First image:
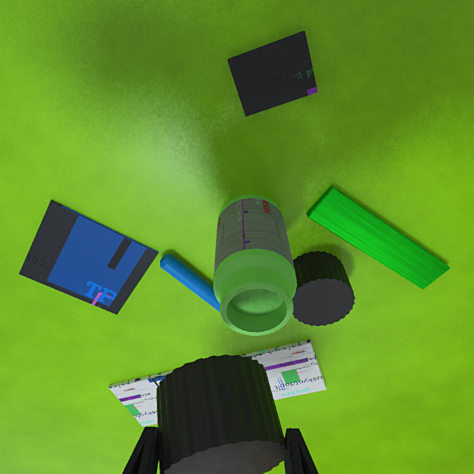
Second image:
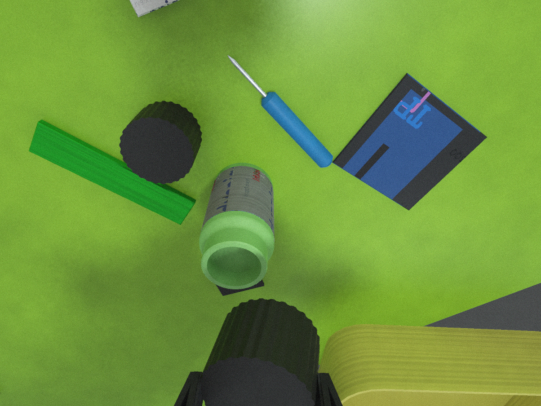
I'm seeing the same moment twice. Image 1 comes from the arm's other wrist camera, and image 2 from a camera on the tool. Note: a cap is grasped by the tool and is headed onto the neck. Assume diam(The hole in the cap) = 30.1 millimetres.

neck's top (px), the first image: (256, 311)
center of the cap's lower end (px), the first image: (212, 385)
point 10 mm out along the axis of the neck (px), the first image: (258, 331)
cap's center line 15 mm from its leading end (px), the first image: (220, 435)
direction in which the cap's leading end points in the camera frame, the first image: [-0.20, -0.66, 0.72]
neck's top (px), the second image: (234, 267)
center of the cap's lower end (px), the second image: (270, 337)
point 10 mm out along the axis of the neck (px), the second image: (232, 285)
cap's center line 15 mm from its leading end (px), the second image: (261, 374)
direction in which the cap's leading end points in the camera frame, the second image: [0.18, -0.42, 0.89]
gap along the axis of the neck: 32.8 mm
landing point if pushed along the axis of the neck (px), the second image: (270, 269)
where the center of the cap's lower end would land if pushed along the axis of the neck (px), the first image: (216, 309)

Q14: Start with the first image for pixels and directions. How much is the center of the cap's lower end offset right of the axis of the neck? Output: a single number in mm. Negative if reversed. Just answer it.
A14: -15.4

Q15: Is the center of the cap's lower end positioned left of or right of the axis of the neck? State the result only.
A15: left

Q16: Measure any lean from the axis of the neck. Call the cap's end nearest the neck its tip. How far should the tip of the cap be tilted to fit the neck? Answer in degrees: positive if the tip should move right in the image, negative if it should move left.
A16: +11°

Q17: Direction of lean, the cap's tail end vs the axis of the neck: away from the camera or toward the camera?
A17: away

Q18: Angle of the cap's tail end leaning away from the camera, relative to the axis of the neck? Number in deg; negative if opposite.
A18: +9

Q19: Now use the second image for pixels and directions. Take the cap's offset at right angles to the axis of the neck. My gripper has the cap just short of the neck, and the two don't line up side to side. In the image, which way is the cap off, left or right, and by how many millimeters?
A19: Right, 15.4 mm
